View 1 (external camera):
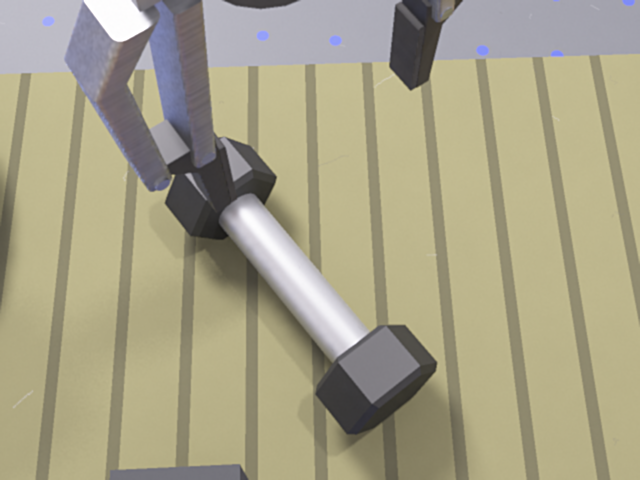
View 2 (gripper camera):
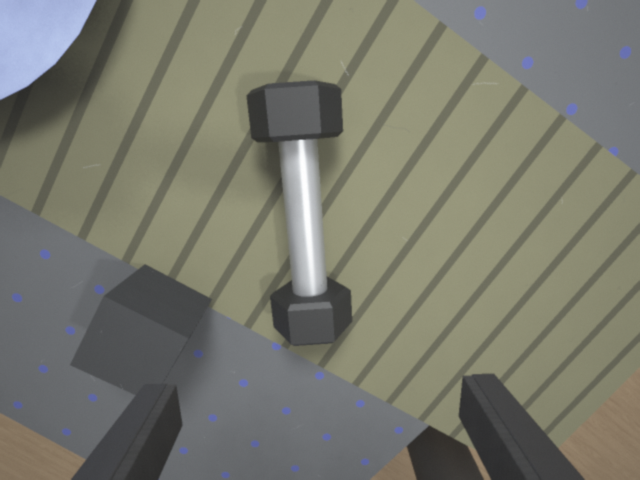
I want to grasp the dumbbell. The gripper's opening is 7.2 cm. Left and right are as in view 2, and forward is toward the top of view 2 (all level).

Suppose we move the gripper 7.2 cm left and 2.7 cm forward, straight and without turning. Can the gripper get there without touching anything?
Yes

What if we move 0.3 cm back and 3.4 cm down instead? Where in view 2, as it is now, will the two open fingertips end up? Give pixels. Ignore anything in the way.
[215, 340] and [421, 334]

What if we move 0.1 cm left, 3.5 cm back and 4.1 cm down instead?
[224, 402] and [407, 396]
